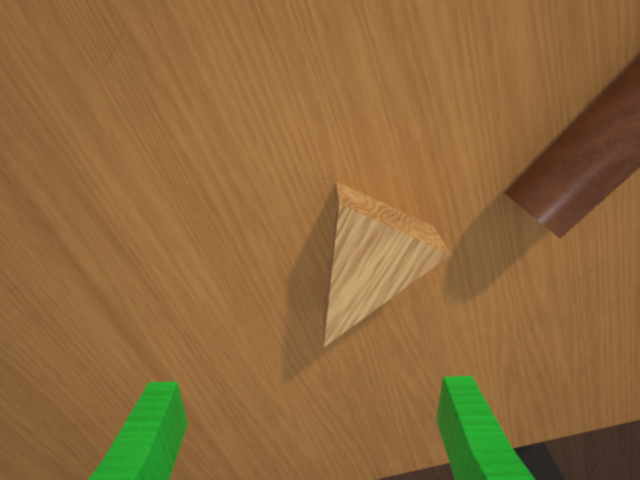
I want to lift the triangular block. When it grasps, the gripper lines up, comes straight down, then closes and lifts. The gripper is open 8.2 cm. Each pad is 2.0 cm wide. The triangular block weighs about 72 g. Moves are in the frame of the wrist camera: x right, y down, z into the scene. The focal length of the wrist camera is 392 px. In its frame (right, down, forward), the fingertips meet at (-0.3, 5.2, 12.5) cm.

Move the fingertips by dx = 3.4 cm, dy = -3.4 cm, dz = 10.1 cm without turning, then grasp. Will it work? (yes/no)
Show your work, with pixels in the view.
Open fingertips: (303, 271) and (444, 268)
Their height above the table: 3.4 cm
Way in: clear.
The fingers overlap it by 0.3 cm from their tips.
Width at the pads: 5.8 cm
Once gripped, the pads press on it about 20° from head-on.
Weight: about 72 g
Center of mass: (366, 257), 0.6 cm horizontally from the middle of where it's gripped
The pads can hold that.
Answer: yes

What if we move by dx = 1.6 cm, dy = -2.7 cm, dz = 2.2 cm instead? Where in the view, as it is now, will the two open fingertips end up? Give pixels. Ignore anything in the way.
(246, 307) and (463, 303)

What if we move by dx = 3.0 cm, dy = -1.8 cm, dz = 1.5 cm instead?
(282, 335) and (511, 331)
